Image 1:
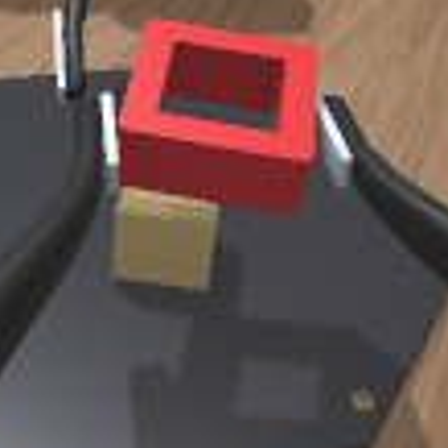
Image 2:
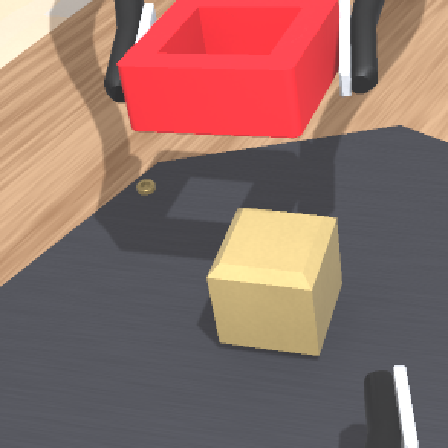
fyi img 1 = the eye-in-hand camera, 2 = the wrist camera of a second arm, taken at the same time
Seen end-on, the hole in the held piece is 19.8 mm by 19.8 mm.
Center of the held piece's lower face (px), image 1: (214, 140)
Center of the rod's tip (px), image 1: (172, 179)
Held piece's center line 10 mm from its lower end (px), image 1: (222, 95)
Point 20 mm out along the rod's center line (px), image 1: (180, 91)
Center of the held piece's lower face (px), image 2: (241, 94)
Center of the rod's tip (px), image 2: (272, 239)
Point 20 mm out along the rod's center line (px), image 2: (260, 149)
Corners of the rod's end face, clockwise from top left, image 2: (243, 207), (323, 215), (302, 272), (219, 263)
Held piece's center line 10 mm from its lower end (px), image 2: (233, 41)
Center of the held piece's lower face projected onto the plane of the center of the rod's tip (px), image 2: (254, 182)
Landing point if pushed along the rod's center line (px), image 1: (204, 232)
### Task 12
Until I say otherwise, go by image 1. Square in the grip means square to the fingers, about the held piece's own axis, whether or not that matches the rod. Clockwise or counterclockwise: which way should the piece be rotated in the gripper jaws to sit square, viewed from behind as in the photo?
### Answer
Counterclockwise
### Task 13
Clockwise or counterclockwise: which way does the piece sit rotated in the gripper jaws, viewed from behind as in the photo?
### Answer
Clockwise
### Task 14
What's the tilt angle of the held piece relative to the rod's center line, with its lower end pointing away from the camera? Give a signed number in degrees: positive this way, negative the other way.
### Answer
+7.7
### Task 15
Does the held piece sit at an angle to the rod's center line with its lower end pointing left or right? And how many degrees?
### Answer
3.2 degrees left
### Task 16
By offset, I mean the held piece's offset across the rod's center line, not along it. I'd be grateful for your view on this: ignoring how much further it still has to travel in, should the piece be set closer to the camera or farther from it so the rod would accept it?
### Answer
farther
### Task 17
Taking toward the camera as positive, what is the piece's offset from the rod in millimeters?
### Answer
15.6 mm
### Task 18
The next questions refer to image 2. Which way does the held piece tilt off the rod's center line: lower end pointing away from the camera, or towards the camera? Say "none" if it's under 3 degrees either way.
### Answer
Towards
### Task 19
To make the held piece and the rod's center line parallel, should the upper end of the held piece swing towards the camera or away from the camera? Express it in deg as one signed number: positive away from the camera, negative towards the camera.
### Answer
-8.3
